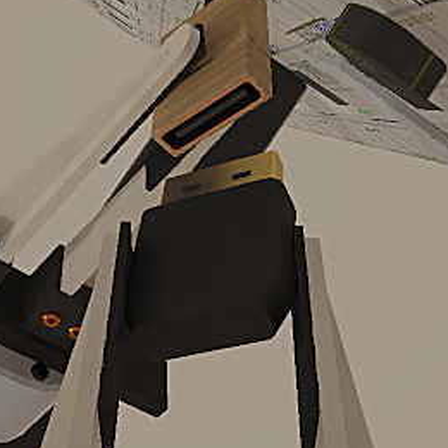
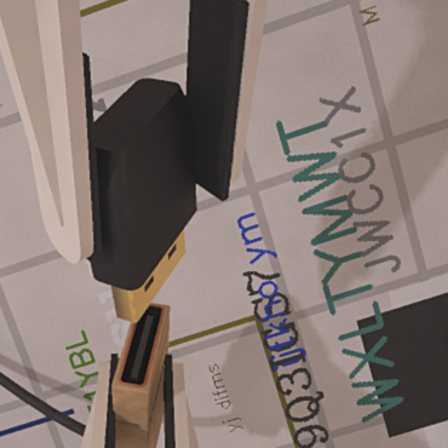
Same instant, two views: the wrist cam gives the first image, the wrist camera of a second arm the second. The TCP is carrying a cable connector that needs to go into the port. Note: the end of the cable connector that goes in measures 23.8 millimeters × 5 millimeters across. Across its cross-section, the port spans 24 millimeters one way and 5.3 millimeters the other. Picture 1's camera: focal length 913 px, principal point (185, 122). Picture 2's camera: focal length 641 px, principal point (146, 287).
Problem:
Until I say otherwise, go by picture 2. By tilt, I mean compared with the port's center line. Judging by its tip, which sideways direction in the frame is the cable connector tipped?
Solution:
Right

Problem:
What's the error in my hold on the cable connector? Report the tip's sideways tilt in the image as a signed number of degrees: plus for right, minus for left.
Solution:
5°

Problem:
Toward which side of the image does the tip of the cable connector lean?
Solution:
Right

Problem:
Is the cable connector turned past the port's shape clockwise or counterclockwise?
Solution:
clockwise

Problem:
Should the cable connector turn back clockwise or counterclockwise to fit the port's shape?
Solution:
counterclockwise

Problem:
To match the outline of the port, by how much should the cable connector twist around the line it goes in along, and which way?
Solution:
Anticlockwise, 17°.

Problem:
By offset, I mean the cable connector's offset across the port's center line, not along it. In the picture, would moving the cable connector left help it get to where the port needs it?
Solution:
Yes

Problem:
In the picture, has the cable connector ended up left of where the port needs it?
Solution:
No

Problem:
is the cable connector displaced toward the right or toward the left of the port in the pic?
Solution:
toward the right

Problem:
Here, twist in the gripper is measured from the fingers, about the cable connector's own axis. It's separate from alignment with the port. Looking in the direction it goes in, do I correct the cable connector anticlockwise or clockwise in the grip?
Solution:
clockwise

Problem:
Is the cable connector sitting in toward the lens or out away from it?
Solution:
out
